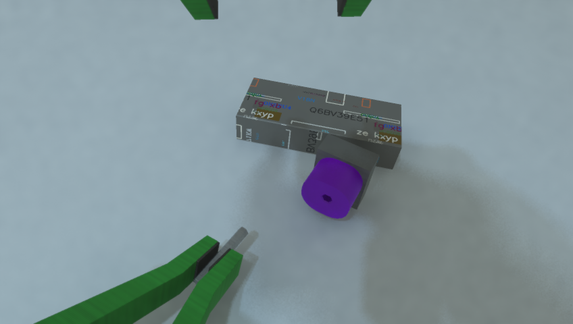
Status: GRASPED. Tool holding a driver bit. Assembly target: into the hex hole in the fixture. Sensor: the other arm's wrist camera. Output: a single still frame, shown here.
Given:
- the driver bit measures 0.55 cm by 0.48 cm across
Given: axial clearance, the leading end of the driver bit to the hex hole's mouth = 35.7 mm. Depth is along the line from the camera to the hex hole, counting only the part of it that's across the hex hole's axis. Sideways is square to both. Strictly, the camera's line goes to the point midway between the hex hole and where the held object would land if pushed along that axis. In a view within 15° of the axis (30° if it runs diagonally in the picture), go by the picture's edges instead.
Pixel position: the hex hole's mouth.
(326, 199)
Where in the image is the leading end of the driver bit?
(244, 230)
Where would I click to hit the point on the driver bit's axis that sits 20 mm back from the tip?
(219, 258)
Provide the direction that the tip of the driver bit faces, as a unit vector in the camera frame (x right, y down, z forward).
[0.51, -0.55, 0.66]
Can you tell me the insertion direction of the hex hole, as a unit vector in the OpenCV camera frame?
[0.48, -0.62, 0.62]
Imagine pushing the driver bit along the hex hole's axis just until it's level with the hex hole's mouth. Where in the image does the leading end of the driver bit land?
(279, 184)
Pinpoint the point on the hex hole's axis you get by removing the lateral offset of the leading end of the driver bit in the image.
(295, 250)
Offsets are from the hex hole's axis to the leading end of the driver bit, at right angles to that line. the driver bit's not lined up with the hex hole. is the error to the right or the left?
to the left
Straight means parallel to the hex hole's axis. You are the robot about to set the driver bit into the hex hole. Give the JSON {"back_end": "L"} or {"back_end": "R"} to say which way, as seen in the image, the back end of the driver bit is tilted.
{"back_end": "L"}
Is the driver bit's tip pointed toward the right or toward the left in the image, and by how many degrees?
Toward the right, 3°
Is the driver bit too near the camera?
No
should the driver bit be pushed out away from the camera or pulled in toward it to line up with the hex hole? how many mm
pulled in toward the camera, 13.8 mm
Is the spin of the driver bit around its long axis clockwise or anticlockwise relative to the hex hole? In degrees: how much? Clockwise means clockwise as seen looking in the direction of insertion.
Can't tell exactly from this view: probably between 9° clockwise and 28° anticlockwise. A closer look or another angle would help.
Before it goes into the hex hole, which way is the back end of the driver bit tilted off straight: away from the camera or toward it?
The back end is tilted 3° toward the camera.
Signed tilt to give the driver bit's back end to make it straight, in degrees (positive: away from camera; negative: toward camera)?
+3°
